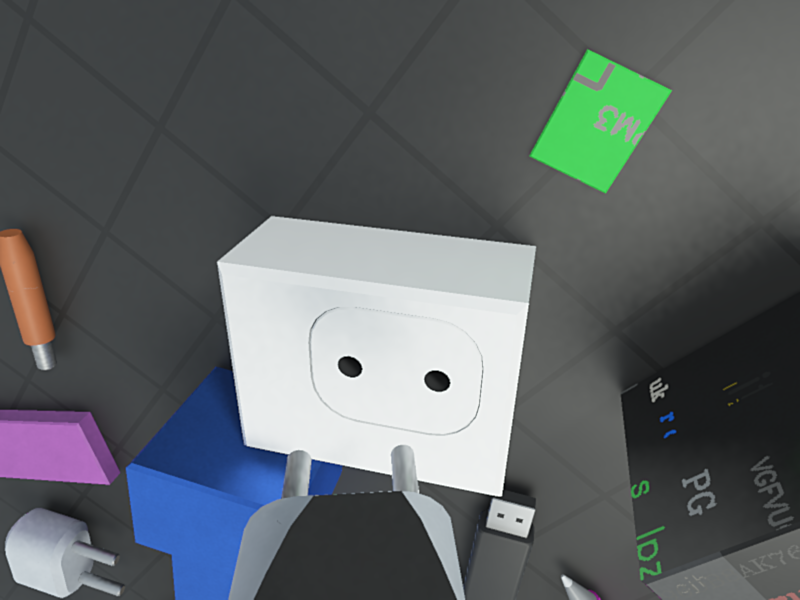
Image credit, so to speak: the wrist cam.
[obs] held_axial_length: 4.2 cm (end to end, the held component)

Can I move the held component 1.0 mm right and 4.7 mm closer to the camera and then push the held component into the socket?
No. Tilt the held component's back end 15 degrees left and 10 degrees farther from the camera, pivoting on its tip. Twist it 2 degrees clockwise, as seen from its back end. Then make that move, and slide it straight in.

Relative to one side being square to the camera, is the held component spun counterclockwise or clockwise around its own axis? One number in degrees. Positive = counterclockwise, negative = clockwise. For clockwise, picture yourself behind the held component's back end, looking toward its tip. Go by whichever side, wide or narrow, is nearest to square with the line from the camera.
4

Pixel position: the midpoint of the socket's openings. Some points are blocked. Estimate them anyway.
(392, 373)

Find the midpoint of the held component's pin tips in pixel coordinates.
(351, 454)

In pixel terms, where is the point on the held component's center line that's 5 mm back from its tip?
(350, 473)

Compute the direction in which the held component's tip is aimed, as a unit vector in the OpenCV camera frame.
[-0.06, -0.43, 0.90]

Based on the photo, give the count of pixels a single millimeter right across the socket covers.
4.7

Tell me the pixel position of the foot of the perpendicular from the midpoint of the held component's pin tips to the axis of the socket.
(363, 440)

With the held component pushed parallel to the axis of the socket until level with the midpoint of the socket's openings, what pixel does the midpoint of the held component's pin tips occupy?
(381, 387)

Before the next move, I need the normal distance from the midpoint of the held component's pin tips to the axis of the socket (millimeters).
4.8 mm
